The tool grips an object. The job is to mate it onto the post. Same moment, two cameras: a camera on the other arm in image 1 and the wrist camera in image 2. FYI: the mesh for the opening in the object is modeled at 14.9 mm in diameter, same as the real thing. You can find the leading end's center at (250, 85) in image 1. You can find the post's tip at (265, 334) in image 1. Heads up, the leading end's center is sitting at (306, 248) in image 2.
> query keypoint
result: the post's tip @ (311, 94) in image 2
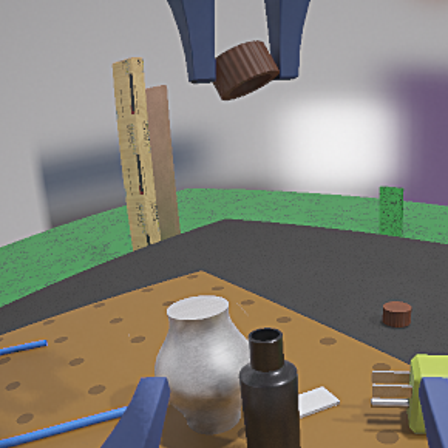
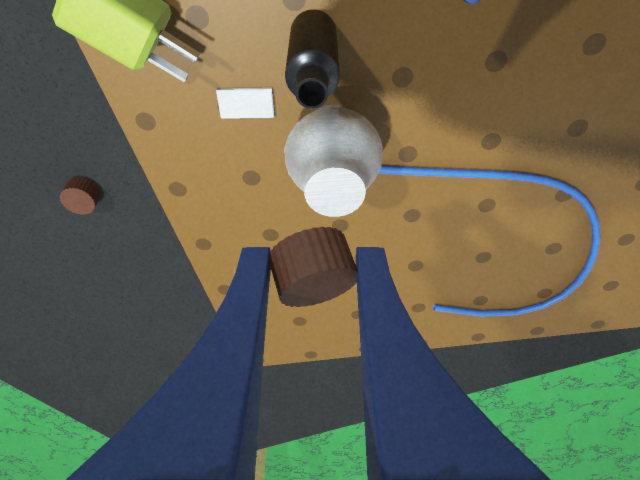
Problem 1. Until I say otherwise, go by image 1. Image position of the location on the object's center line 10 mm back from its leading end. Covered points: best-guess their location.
(237, 60)
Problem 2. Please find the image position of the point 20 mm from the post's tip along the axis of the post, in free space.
(261, 284)
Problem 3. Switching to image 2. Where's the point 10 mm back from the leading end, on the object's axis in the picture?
(318, 283)
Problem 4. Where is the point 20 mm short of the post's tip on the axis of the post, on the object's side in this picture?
(311, 118)
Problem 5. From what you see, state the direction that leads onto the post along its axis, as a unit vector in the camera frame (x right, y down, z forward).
[0.00, -0.67, 0.74]
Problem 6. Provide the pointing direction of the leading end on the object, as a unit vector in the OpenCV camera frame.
[-0.29, -0.84, 0.45]
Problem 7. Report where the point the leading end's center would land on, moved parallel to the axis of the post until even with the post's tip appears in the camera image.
(311, 93)
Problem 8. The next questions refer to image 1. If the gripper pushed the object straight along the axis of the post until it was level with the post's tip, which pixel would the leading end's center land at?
(265, 335)
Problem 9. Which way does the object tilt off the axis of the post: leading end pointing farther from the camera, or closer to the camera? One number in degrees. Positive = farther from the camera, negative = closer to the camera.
-10.9
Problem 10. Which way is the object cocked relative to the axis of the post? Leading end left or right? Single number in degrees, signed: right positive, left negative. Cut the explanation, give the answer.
23.1
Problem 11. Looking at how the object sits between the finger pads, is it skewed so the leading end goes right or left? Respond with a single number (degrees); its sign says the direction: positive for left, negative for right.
-16.9
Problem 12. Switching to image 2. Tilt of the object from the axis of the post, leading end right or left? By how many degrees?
Left, 17.6°
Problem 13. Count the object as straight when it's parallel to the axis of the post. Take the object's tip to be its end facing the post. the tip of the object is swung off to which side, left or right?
left
